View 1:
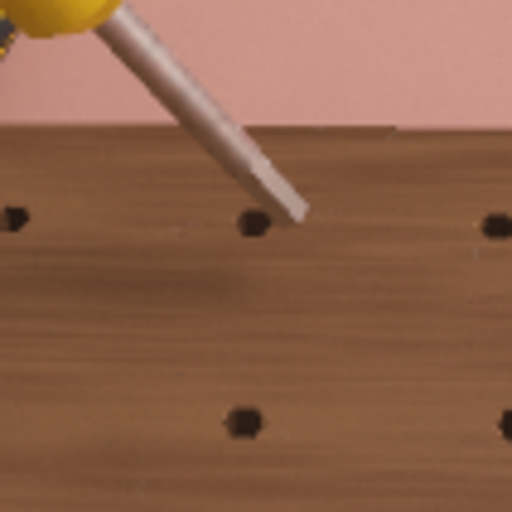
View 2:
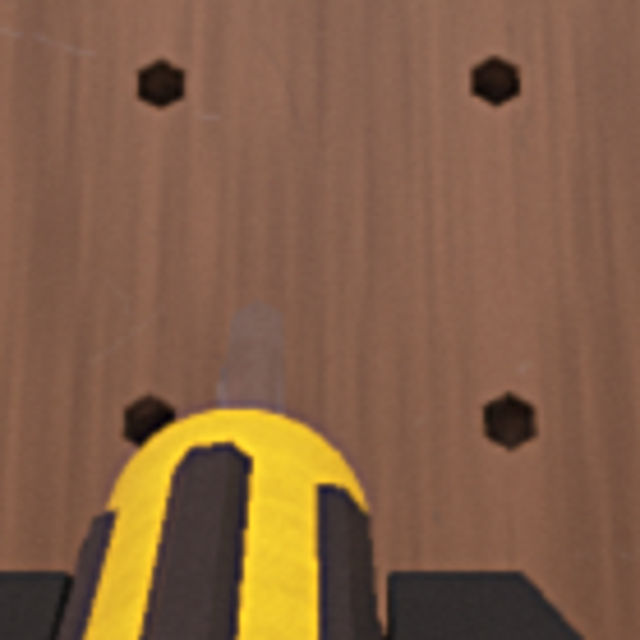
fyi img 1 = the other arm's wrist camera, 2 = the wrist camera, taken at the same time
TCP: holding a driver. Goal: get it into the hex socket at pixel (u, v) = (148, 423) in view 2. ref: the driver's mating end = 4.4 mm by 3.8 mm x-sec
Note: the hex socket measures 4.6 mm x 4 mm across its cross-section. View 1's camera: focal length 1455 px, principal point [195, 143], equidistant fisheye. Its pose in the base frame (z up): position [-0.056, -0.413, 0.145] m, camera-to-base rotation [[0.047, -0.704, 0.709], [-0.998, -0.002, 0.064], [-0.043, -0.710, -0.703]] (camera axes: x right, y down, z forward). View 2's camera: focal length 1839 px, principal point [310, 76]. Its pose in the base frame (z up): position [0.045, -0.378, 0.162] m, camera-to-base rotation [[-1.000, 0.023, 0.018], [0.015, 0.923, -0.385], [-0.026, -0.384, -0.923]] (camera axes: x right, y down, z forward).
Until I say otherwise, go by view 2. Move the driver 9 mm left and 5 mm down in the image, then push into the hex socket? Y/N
No. Swing the driver's top 32 degrees up in the image, pivoting on its tip. Then make that move, and push it straight in.
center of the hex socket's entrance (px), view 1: [253, 222]
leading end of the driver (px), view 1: [292, 214]
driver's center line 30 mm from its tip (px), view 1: [132, 40]
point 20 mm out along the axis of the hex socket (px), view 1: [250, 99]
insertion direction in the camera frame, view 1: [0.04, 0.71, 0.70]
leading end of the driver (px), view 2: [257, 327]
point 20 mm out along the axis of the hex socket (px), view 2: [118, 363]
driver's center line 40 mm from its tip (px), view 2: [236, 544]
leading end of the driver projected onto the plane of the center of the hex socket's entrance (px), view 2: [265, 363]
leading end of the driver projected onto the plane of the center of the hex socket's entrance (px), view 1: [292, 282]
